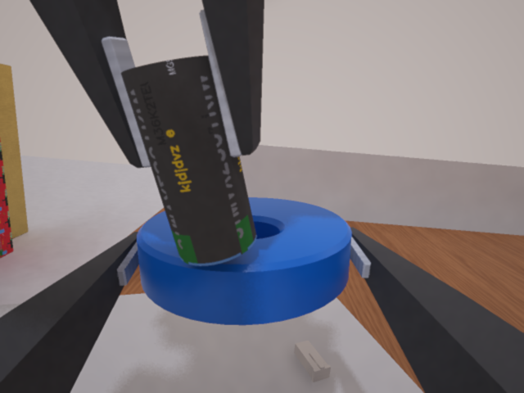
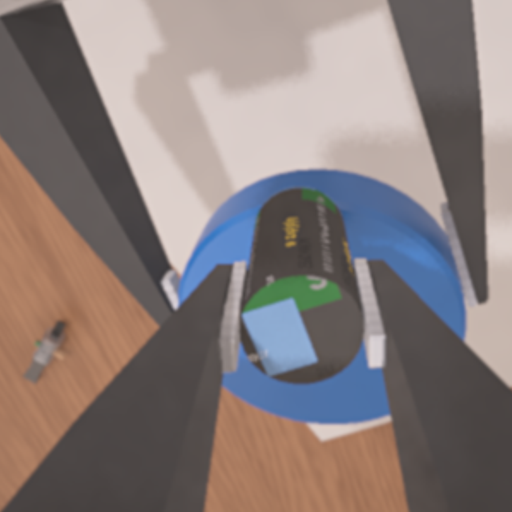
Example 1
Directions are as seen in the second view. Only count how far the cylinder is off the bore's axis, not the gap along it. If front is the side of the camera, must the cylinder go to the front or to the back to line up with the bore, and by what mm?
To the back, 25.9 mm.
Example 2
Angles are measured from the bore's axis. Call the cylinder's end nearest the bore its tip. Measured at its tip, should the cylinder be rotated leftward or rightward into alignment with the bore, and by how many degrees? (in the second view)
Rightward, 6°
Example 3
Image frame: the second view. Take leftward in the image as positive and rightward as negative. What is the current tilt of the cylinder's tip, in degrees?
6°
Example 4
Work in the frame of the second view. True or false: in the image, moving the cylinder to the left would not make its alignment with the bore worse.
False
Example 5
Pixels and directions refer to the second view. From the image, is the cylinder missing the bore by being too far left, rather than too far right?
Yes
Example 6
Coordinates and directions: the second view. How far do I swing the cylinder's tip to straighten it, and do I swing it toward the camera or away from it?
11°, toward the camera
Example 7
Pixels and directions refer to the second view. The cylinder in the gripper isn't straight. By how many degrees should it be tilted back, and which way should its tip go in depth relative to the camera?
11°, tip toward the camera
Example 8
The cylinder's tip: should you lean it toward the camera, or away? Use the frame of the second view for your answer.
toward
